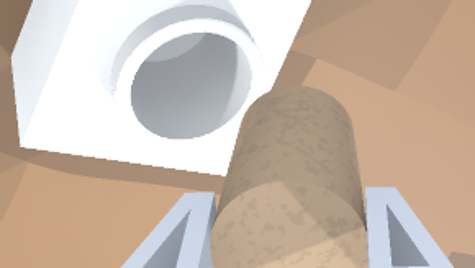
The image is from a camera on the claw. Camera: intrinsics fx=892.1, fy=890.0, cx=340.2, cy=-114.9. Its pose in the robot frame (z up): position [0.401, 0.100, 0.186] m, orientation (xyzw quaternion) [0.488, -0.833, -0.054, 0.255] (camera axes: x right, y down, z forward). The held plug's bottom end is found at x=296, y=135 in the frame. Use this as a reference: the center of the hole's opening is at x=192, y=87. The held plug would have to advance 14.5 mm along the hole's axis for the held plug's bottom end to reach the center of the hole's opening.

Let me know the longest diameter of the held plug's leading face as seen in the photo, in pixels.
115 px

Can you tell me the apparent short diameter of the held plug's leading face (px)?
98 px

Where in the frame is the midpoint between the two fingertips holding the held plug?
x=291, y=218

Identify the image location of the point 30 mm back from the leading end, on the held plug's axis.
x=289, y=247

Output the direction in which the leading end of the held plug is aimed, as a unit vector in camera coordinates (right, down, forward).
[-0.01, -0.31, 0.95]

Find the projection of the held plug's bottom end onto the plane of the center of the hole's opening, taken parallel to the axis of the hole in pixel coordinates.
x=273, y=93

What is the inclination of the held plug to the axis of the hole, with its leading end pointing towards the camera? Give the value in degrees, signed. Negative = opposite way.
-11

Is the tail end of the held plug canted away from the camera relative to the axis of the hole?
No

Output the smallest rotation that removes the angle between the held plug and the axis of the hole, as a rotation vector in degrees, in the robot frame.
[18, -12, 0]

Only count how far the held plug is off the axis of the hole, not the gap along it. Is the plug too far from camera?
Yes

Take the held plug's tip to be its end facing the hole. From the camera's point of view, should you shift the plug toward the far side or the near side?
The near side

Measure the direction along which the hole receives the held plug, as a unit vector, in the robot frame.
[0.00, 0.00, -1.00]

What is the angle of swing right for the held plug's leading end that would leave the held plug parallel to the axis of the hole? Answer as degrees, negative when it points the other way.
-19

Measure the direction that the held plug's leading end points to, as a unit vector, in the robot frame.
[-0.21, -0.31, -0.93]

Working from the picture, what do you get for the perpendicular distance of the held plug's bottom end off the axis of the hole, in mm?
17.0 mm
